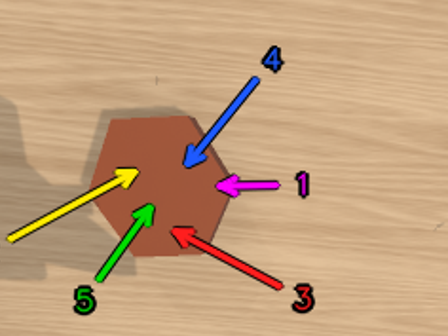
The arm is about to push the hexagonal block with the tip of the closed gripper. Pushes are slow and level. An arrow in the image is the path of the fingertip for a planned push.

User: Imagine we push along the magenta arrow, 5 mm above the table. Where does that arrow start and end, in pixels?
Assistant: From (276, 185) to (220, 186)

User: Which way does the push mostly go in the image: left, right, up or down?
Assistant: left

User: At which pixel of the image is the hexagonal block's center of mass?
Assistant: (164, 189)

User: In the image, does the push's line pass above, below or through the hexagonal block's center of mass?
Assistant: Through it

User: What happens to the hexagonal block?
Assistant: It slides along with almost no turn.
